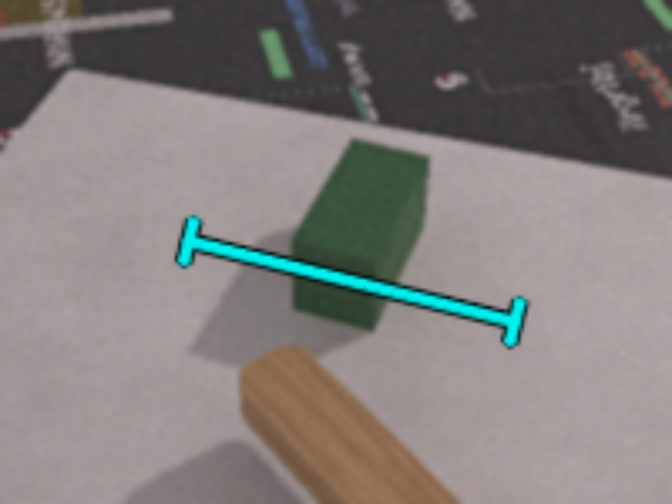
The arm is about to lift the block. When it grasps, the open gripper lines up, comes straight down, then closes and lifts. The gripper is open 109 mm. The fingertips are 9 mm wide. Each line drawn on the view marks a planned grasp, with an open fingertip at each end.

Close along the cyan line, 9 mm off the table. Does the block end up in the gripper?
Yes.
